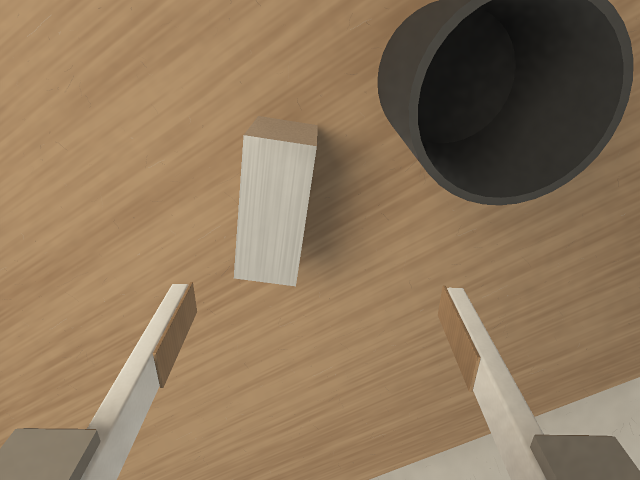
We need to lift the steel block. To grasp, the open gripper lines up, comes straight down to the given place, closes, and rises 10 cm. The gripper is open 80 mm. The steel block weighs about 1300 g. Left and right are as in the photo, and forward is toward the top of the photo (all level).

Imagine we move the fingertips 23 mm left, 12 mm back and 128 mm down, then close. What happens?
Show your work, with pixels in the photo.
Open fingertips: (217, 195) and (346, 197)
Their height above the table: 24 mm
Way in: clear.
The fingers overlap it by 30 mm from their tips.
Width at the pads: 39 mm
Once gripped, the pads press on it about 5° from head-on.
Weight: about 1300 g
Center of mass: (276, 199), 1 mm horizontally from the middle of where it's gripped
The pads can hold that.
Answer: It's held firmly, and lifts cleanly.
